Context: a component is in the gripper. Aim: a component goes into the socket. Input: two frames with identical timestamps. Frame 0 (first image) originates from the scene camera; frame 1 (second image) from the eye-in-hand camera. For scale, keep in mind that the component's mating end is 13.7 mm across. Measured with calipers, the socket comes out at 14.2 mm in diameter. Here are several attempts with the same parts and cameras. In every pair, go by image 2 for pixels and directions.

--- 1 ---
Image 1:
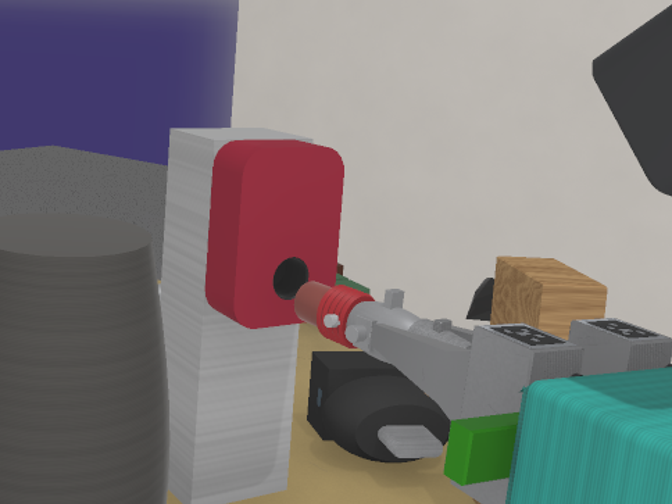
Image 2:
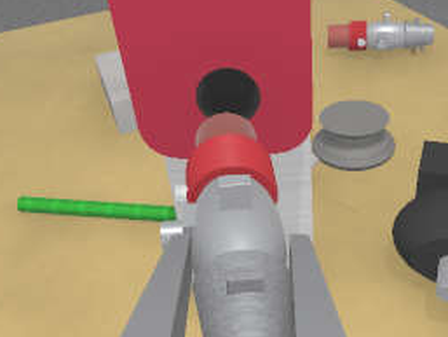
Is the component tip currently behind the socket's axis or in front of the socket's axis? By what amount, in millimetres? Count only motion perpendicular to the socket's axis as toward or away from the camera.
behind, 4.5 mm
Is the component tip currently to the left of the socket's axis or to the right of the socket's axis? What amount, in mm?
right, 0.5 mm
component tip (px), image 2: (225, 138)

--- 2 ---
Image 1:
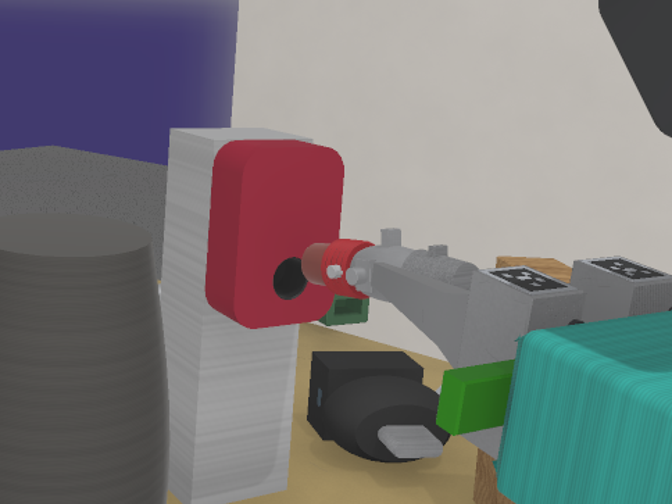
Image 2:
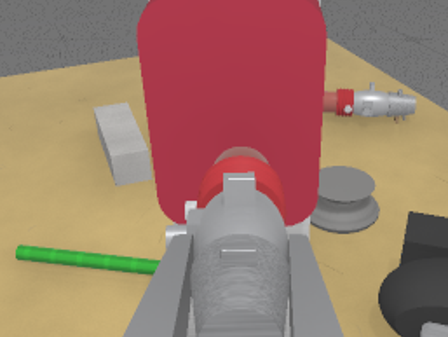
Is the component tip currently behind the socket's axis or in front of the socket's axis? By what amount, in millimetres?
in front, 8.9 mm
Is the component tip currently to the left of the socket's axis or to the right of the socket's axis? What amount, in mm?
left, 0.4 mm
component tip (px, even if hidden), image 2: (241, 173)

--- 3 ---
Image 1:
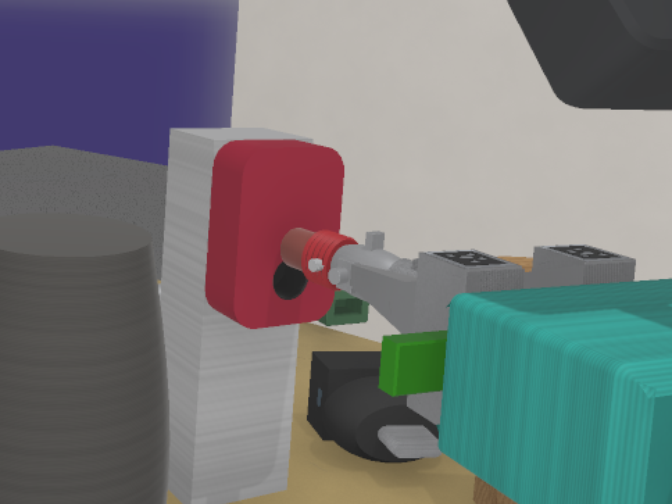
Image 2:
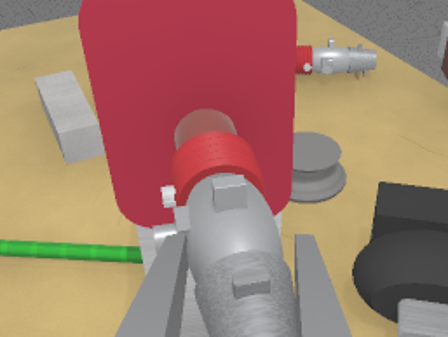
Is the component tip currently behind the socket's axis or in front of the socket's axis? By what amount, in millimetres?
in front, 11.6 mm
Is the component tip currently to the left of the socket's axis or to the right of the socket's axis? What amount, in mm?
left, 0.7 mm
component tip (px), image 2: (204, 134)

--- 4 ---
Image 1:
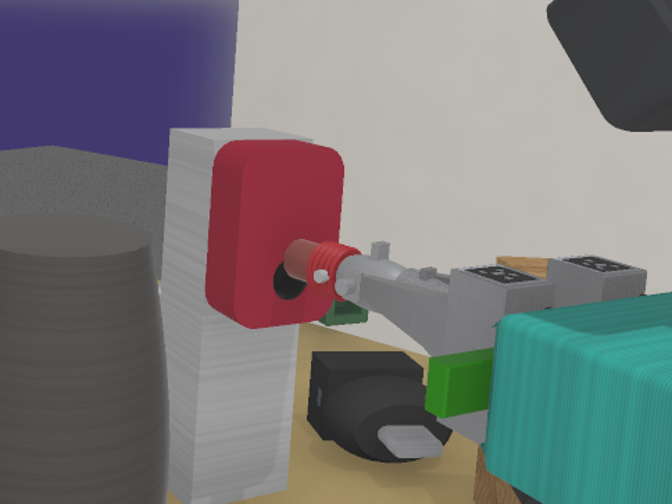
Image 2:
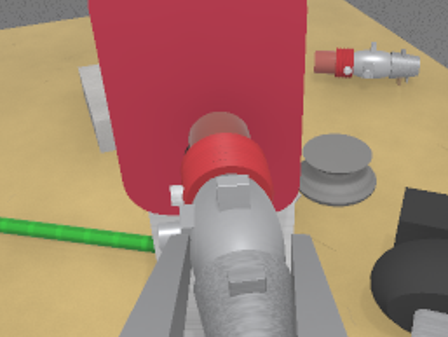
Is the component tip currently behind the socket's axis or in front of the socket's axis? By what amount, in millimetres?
in front, 7.7 mm
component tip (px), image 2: (218, 136)
